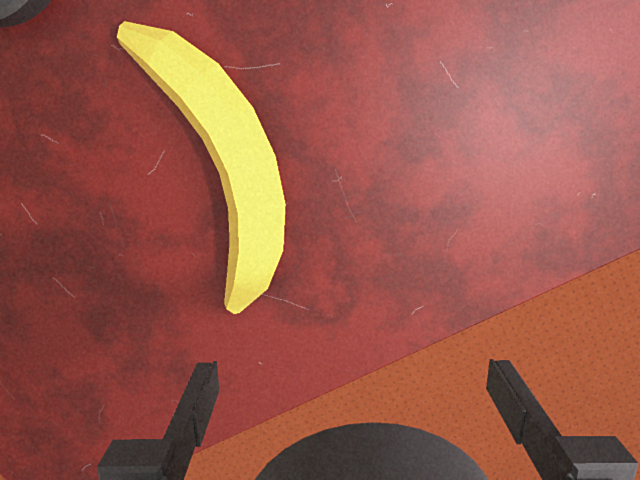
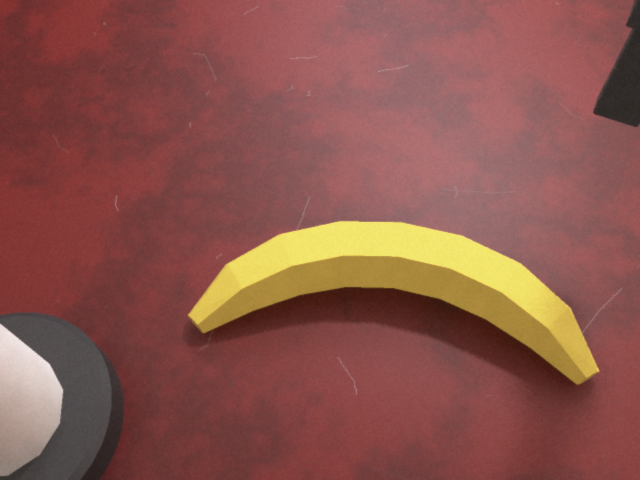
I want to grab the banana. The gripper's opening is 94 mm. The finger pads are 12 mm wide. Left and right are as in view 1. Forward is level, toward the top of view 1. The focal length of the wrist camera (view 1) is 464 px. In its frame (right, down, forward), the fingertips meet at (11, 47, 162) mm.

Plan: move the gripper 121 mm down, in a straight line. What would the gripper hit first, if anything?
The banana

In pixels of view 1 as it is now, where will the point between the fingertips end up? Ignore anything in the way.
(339, 256)
